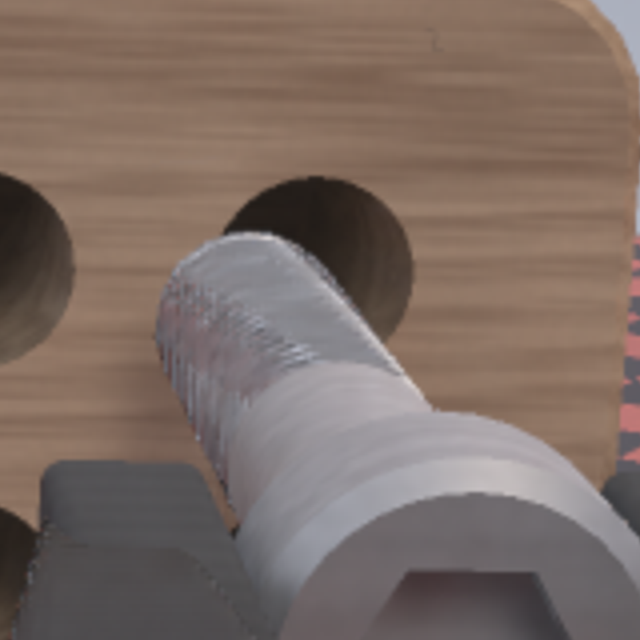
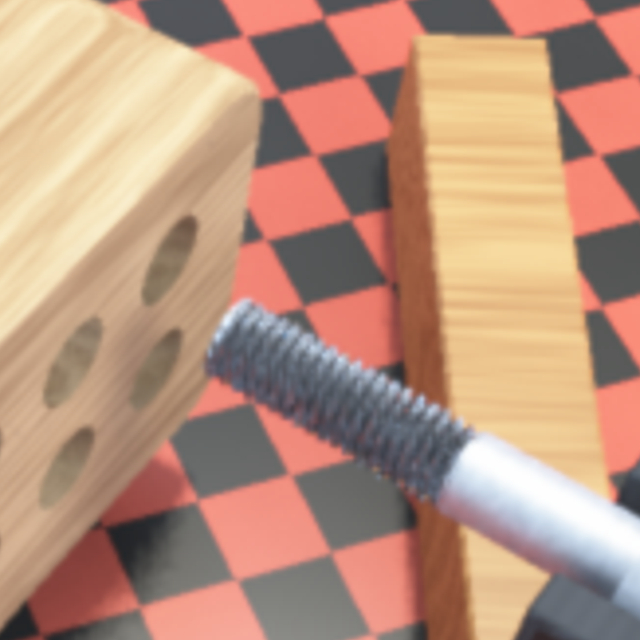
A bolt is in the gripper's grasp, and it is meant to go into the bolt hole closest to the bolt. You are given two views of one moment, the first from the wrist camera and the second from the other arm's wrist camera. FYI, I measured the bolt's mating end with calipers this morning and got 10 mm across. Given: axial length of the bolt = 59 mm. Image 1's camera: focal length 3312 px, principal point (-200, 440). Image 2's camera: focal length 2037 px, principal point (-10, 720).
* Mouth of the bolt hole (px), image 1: (312, 277)
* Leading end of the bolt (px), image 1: (246, 322)
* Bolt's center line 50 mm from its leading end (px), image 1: (417, 600)
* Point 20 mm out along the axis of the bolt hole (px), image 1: (373, 350)
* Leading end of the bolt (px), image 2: (226, 336)
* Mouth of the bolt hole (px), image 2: (169, 260)
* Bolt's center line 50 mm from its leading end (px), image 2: (623, 563)
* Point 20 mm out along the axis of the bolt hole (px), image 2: (318, 342)
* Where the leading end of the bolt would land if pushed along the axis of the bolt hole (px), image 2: (144, 290)
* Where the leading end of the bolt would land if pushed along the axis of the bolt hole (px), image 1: (220, 283)
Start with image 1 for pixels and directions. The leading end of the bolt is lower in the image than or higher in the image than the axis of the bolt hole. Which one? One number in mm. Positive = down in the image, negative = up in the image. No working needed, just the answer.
0.3
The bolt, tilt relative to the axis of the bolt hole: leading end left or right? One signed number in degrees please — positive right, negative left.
0
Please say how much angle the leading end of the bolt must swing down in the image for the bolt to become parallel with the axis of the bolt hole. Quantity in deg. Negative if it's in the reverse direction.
1
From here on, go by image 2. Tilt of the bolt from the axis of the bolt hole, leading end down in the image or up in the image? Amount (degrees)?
Up, 1 deg
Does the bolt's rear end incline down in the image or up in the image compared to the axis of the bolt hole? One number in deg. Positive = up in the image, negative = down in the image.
-1
